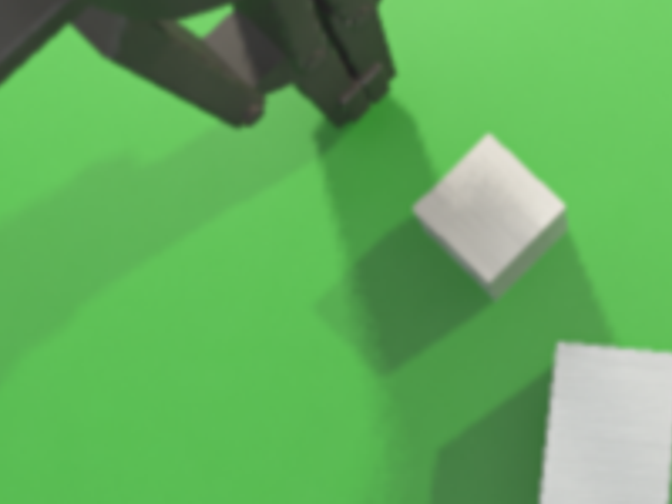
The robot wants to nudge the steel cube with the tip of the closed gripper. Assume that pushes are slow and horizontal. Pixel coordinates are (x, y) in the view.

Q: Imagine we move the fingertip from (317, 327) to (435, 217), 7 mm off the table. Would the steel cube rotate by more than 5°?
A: Yes.
